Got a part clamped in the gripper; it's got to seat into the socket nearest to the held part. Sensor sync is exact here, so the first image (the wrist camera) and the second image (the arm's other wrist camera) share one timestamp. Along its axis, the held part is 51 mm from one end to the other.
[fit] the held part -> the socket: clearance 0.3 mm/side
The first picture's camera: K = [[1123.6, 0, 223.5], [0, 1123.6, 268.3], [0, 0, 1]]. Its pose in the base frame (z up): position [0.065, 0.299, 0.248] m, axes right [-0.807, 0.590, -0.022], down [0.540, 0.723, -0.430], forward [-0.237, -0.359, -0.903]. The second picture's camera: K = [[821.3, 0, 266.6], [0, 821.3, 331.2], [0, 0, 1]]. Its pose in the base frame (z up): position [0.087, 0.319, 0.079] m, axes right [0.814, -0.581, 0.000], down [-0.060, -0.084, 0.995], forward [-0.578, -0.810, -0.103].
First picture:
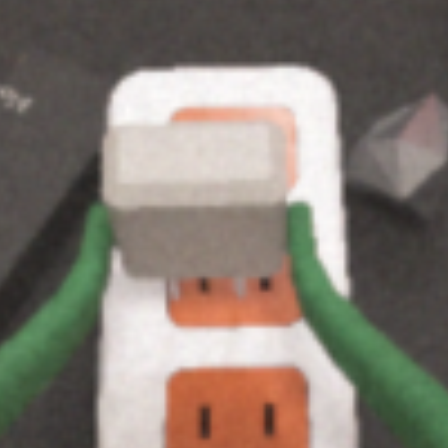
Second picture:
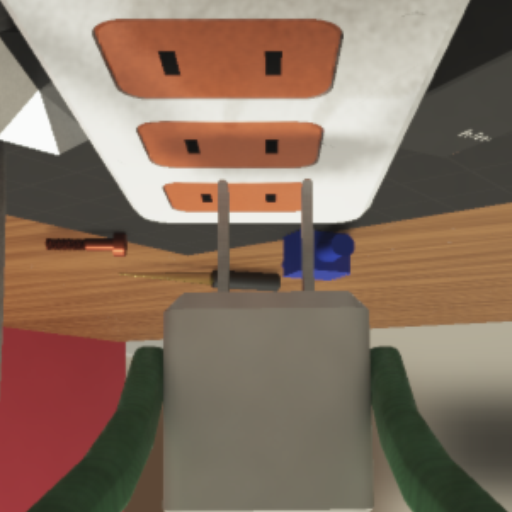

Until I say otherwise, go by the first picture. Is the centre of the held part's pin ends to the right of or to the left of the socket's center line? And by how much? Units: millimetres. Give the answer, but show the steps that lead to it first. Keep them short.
Tip at [208, 284], socket at [234, 277]
Gap along the axis ≈ 7.7 mm
Pushed straight in, it lands at [209, 300]
Its miss has a component of 26.4 px to the left
Scale that way ≈ 4.83 px/mm
Offset = 26.4 / 4.83 = 5.5 mm
Answer: left, 5.5 mm

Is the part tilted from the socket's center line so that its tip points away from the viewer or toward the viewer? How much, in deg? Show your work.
If it were straight, the part would be seen about 25° from end-on
It's seen about 24° from end-on
Its back end leans 25 - 24 = 1° toward the viewer, so its tip points away from the viewer
Answer: away, 1 deg

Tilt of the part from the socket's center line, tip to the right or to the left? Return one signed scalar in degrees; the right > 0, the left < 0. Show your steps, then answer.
Tip at [208, 284]
50 mm back along its center line: [194, 157]
If it were straight, that would be at [197, 153]
The difference has a component of 3.5 px to the left
At about 6.26 px/mm, that's 3.5 / 6.26 = 0.6 mm
Its back end leans asin(0.6 / 50) = 1° that way, so its tip points to the right
Answer: 1

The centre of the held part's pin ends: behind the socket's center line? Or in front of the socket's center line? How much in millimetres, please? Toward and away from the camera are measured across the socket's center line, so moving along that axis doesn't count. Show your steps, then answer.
The first picture: tip at [208, 284], socket at [234, 277]
The second picture: tip at [264, 184], socket at [232, 146]
Let g be the gap along the axis, d the offset away from the first picture's camera, and s the offset to the right in the first picture
s ≈ -5.5 mm
In the first picture it looks -1.3 mm out along the axis: 0.42 g + 0.91 d + 0.03 s = -1.3
In the second picture it looks 5.6 mm out along the axis: 0.95 g + 0.32 d + 0.03 s = 5.6
Solving: g = 7.7 mm, d = -4.8 mm
Answer: in front, 4.8 mm
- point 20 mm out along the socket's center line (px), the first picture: [233, 232]
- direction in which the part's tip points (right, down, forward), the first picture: [0.03, 0.42, 0.91]
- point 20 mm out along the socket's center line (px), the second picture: [231, 270]
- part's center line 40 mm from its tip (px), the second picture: [267, 448]
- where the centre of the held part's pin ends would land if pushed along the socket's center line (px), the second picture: [264, 135]
